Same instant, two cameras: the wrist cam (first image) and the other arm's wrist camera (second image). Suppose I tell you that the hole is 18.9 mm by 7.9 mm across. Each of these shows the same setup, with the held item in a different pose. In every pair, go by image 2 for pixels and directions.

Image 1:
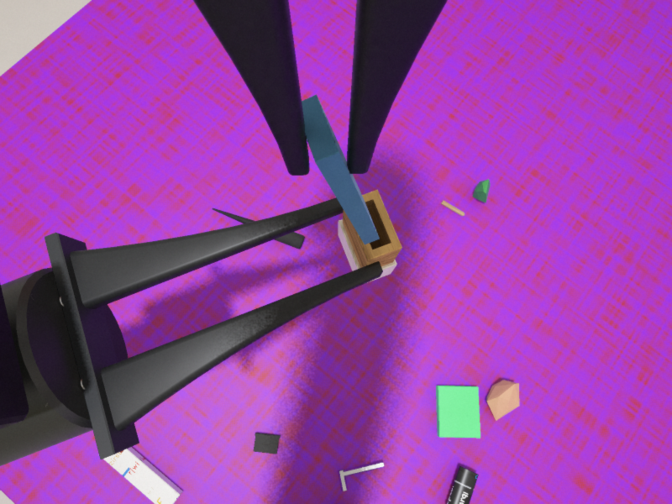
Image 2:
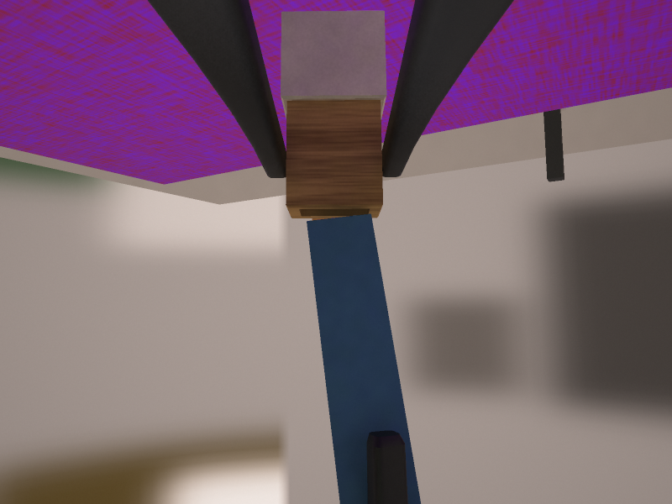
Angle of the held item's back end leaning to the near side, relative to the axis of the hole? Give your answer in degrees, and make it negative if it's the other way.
11.2
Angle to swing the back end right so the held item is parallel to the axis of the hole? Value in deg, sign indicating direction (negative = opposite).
-7.0
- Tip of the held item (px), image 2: (338, 221)

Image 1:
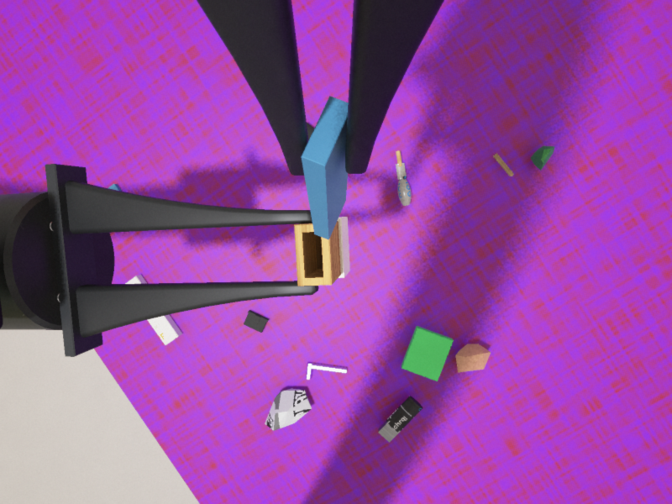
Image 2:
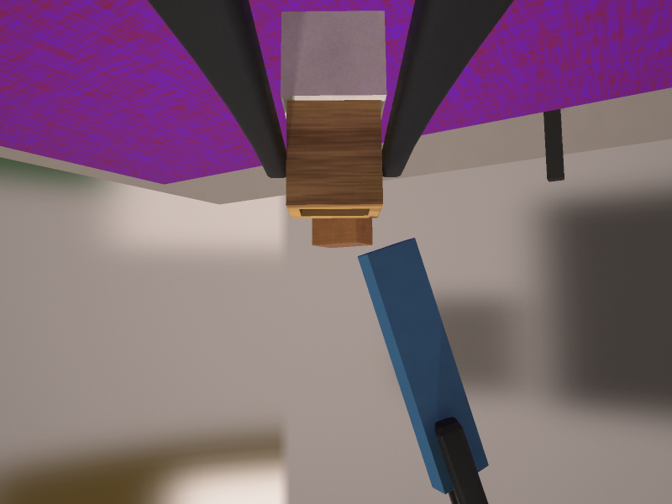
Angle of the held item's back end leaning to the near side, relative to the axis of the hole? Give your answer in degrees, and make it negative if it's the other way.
-10.1
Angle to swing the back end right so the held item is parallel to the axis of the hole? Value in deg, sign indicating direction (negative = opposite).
-17.0
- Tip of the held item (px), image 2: (386, 246)

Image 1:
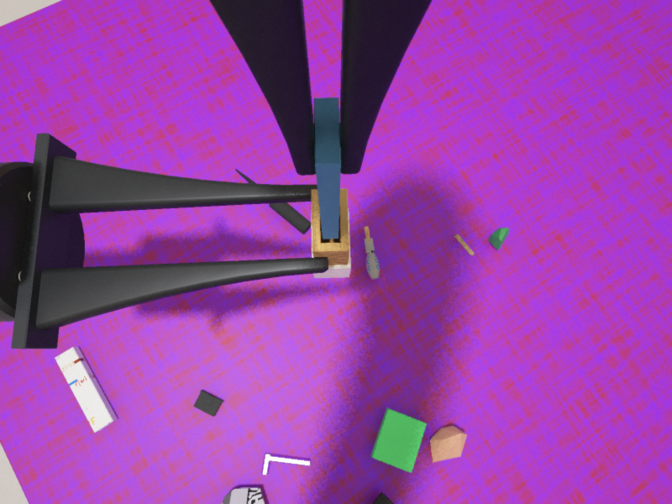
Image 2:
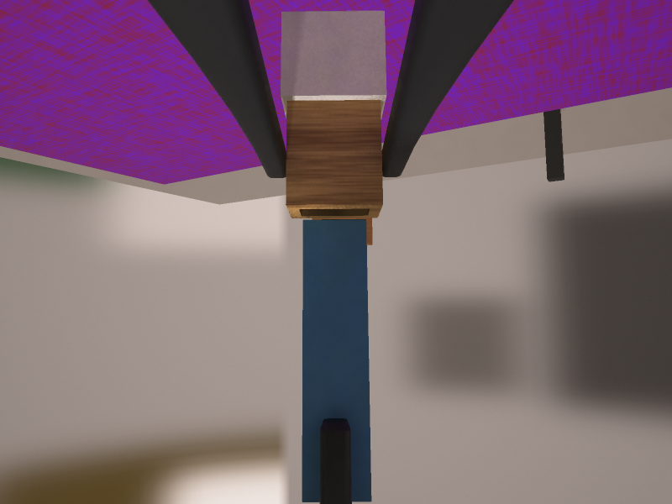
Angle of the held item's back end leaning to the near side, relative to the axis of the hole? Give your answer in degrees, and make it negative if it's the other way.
0.0
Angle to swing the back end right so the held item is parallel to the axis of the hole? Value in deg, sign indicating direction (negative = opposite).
0.0
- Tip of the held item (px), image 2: (334, 221)

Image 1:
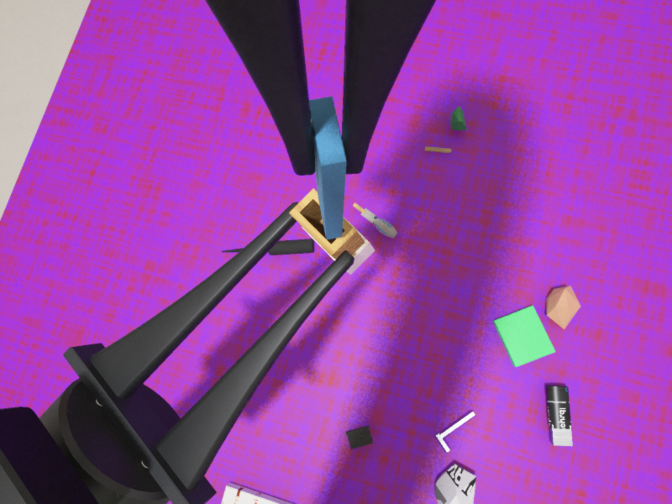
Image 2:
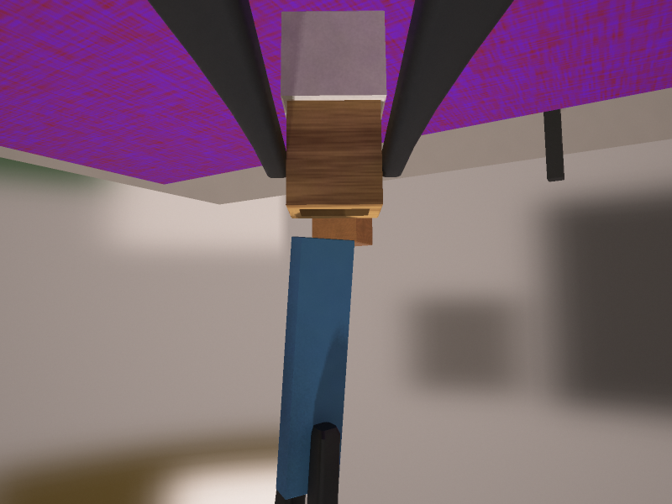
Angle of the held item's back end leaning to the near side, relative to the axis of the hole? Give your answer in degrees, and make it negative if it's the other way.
-10.3
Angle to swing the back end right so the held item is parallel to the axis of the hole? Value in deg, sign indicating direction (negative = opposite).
4.0
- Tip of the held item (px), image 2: (323, 238)

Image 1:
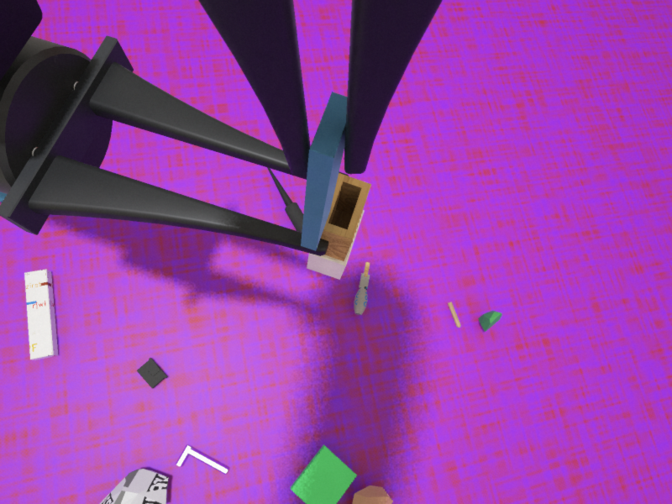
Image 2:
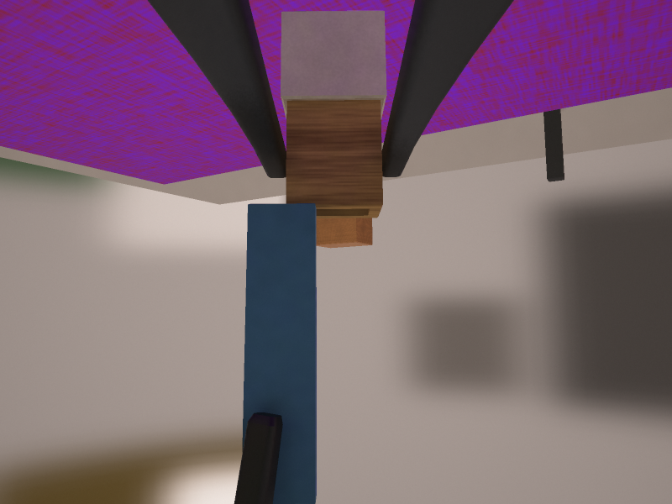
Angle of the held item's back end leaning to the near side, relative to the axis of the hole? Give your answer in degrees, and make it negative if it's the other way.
0.0
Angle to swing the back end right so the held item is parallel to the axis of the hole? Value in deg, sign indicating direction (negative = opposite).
0.0
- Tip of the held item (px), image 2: (282, 206)

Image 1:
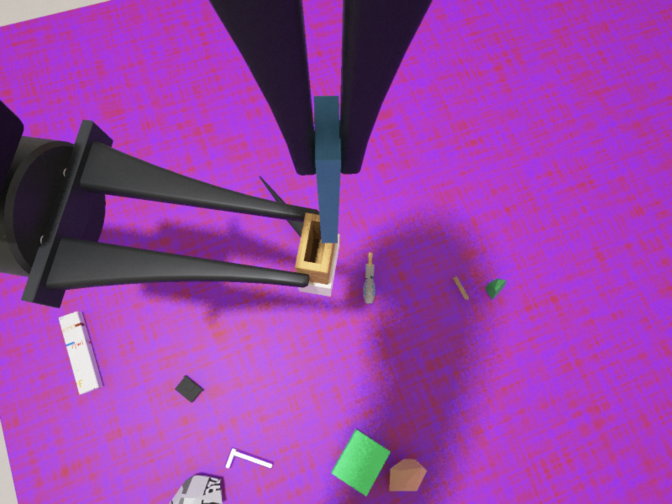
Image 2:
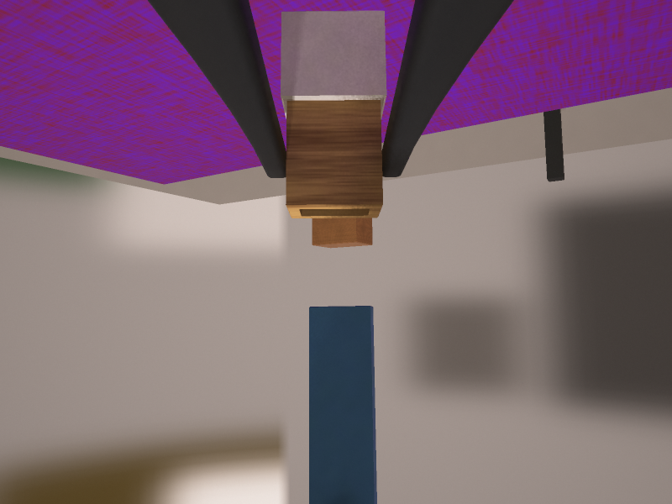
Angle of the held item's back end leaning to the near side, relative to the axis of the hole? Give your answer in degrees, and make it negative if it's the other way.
0.0
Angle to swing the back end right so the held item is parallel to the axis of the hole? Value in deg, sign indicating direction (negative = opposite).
0.0
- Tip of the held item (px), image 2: (341, 306)
